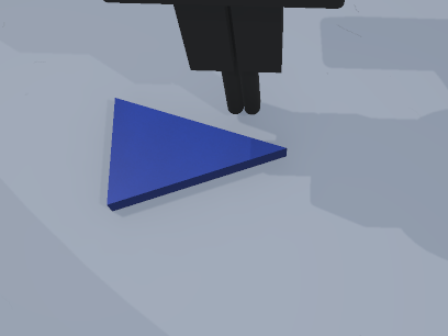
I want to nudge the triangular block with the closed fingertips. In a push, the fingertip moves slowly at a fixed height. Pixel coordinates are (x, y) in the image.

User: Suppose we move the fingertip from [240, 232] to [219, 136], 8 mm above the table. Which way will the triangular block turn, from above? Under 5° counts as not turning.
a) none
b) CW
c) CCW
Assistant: c
